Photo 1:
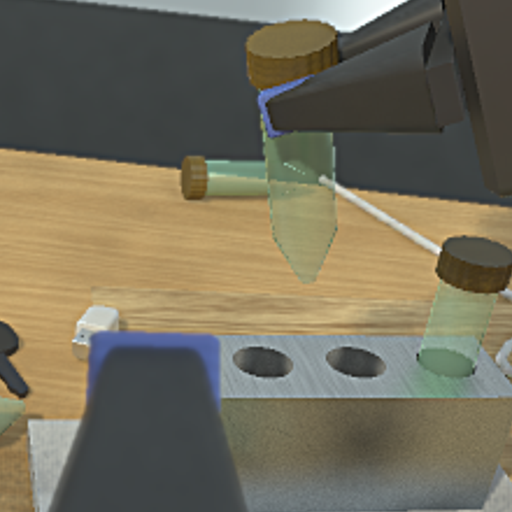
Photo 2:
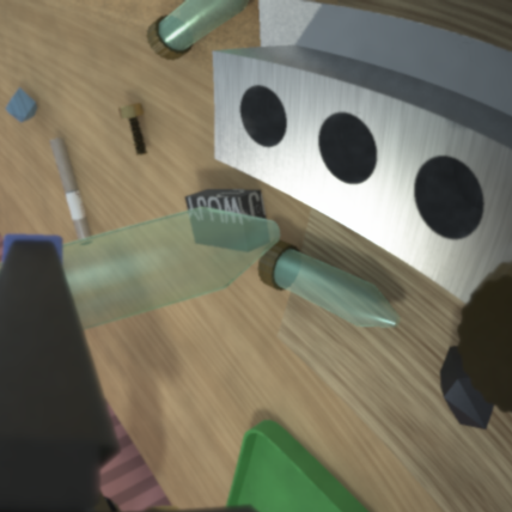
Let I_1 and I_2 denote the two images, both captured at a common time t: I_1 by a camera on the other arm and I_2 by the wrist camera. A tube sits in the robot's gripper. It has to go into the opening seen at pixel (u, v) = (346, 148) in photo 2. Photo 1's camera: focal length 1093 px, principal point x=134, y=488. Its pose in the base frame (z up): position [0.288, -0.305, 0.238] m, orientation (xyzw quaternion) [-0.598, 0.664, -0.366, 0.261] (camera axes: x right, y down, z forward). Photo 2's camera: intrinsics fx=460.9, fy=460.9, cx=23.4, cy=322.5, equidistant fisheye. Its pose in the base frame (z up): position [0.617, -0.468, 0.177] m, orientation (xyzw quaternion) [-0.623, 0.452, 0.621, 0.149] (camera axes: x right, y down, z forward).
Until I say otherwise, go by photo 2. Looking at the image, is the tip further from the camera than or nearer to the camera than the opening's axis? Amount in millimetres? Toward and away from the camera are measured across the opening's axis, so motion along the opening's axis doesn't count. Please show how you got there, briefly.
Photo 2: tip at x=274, y=230, opening at x=346, y=148
Photo 1: tip at x=307, y=279, opening at x=263, y=362
Let g be the gap along the axis, d the offset away from photo 2's camera, and s the offset downward in photo 2
s ≈ 12.3 mm
In photo 2 it looks 21.6 mm out along the axis: 0.56 g + 0.83 d - 0.07 s = 21.6
In photo 1 it looks 25.5 mm out along the axis: 0.87 g - 0.41 d - 0.26 s = 25.5
Solving: g = 34.7 mm, d = 3.6 mm
Answer: 3.6 mm further
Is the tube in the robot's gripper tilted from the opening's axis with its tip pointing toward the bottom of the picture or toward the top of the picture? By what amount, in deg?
6 deg down
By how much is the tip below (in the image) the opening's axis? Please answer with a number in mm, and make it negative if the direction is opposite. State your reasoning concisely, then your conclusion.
Tip at x=274, y=230, opening at x=346, y=148
Gap along the axis ≈ 34.6 mm
Pushed straight in, it lands at x=354, y=196
Its miss has a component of 47.2 px toward the bottom of the picture
Scale that way ≈ 3.85 px/mm
Offset = 47.2 / 3.85 = 12.3 mm
Answer: 12.3
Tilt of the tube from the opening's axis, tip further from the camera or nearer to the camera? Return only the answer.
nearer
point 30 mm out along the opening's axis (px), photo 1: x=279, y=275
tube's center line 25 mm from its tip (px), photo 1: x=302, y=202
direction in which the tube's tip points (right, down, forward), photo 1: [0.17, 0.71, 0.68]
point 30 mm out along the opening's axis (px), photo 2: x=277, y=170
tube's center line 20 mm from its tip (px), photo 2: x=196, y=252
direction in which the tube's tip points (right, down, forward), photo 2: [0.96, -0.28, -0.08]
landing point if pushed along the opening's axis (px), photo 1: x=286, y=381
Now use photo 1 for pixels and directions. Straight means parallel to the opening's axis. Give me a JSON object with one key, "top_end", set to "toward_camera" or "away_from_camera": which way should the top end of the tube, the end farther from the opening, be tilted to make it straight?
{"top_end": "away_from_camera"}
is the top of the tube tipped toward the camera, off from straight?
yes
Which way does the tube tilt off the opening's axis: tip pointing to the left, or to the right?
right
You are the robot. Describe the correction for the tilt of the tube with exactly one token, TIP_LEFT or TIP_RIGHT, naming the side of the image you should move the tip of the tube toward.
TIP_LEFT
